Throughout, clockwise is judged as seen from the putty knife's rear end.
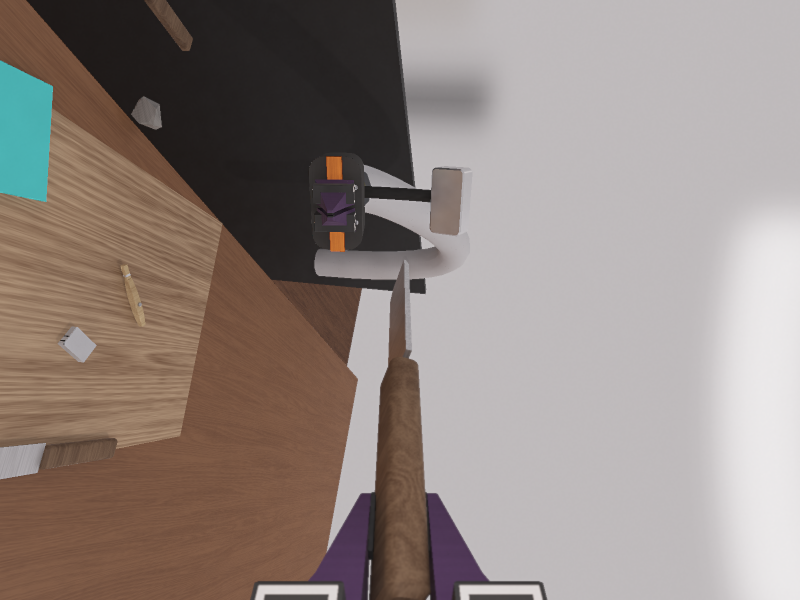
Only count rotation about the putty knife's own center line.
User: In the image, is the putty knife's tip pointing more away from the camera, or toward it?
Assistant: Away
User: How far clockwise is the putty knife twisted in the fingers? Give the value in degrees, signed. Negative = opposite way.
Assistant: 18
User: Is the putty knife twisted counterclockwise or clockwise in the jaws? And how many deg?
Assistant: Clockwise, 18°
